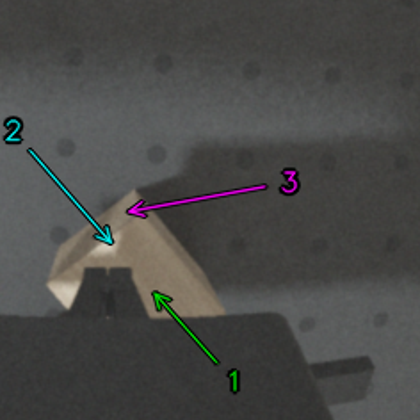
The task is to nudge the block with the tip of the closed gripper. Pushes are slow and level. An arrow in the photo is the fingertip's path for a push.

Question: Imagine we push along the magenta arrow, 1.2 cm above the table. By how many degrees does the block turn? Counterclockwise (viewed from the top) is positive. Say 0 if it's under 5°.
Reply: 39
